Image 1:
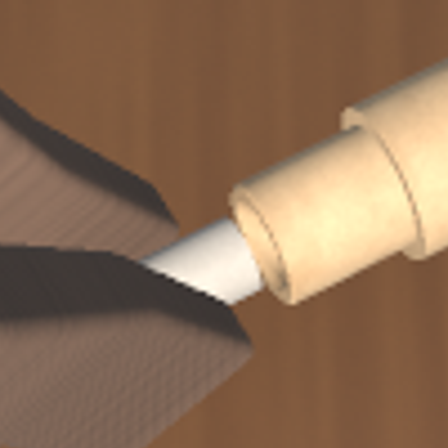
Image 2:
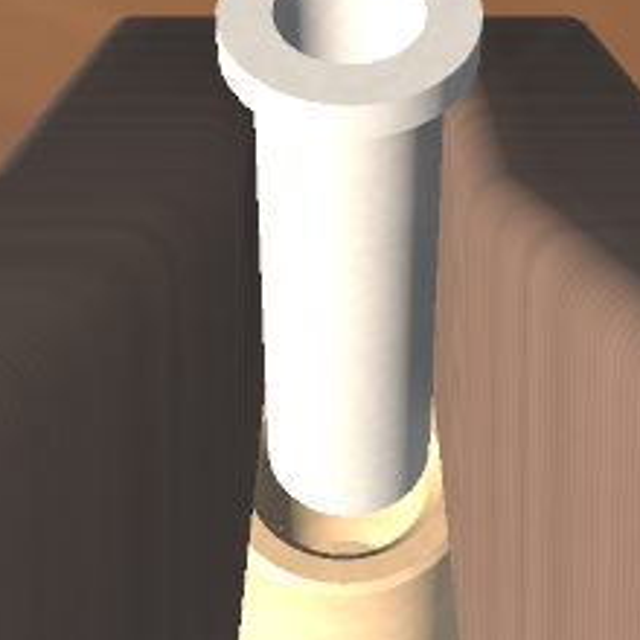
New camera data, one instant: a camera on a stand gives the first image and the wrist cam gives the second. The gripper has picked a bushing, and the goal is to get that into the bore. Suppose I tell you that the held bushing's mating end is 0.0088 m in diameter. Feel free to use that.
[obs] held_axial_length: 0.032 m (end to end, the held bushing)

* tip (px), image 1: (241, 253)
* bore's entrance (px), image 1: (261, 246)
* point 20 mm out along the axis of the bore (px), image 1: (98, 328)
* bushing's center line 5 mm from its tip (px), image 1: (201, 274)
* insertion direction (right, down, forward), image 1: [0.85, -0.39, 0.35]
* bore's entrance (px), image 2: (344, 468)
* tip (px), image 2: (348, 443)
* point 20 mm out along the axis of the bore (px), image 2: (343, 224)
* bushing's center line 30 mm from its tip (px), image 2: (349, 37)
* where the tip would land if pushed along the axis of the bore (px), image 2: (348, 468)
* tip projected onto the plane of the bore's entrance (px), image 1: (260, 244)
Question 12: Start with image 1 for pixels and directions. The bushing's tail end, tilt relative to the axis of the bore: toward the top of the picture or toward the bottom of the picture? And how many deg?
0°
